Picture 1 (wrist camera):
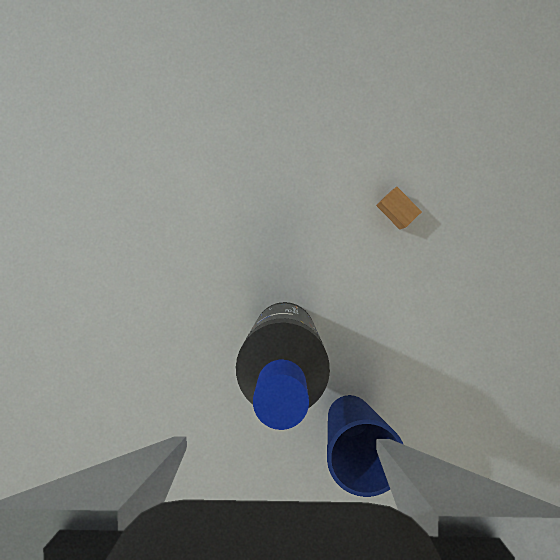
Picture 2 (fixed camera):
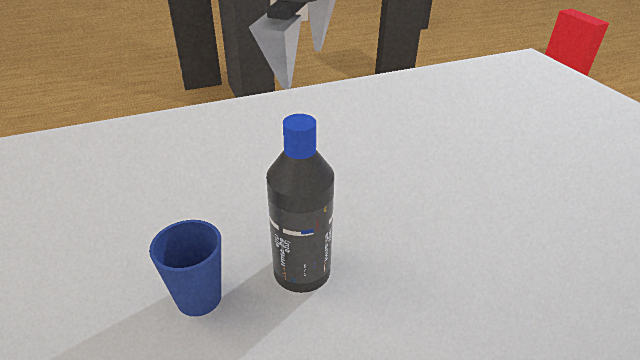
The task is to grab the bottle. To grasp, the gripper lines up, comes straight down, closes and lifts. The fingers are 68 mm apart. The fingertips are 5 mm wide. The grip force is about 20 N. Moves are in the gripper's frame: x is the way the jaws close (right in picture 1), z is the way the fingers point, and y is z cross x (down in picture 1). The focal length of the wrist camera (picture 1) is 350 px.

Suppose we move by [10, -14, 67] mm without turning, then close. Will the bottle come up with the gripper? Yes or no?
No

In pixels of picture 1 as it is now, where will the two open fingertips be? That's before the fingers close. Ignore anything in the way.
[239, 356] and [363, 356]
